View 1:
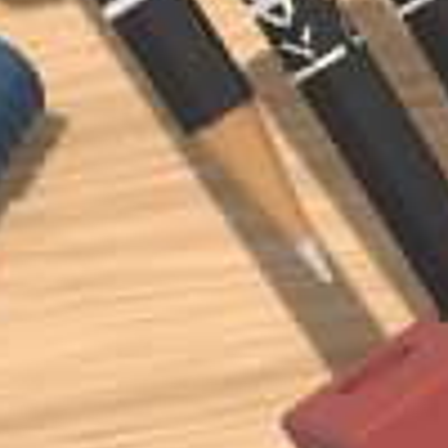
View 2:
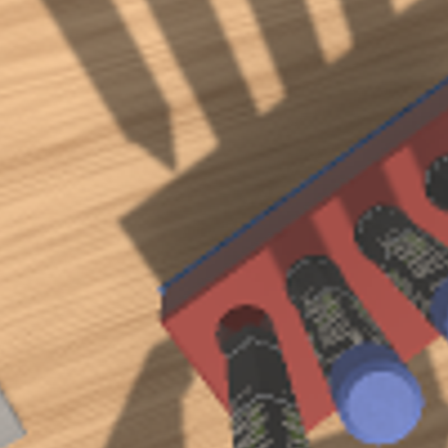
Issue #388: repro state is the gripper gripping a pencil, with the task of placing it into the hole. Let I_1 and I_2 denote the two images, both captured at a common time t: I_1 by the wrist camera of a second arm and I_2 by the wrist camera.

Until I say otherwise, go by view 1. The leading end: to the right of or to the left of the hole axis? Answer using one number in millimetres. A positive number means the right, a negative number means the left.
1.0
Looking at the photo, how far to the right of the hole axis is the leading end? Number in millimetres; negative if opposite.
1.0
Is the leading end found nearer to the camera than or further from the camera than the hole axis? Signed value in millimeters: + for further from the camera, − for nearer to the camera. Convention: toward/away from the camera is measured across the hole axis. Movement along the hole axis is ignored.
1.9
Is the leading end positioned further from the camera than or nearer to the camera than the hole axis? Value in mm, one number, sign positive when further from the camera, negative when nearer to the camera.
1.9
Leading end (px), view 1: (329,281)
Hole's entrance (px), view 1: (375,369)
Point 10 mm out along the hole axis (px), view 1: (326,293)
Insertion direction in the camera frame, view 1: [0.51, 0.83, 0.23]
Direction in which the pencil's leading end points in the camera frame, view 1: [0.51, 0.83, 0.23]
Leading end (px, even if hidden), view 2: (248,331)
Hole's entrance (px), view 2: (246,334)
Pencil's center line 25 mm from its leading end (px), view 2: (253,357)
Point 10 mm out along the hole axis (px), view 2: (247,344)
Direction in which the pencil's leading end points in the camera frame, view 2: [-0.04, -0.14, 0.99]
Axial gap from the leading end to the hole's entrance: 10.7 mm
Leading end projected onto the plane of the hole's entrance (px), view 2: (246,322)
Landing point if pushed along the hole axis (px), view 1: (381,361)
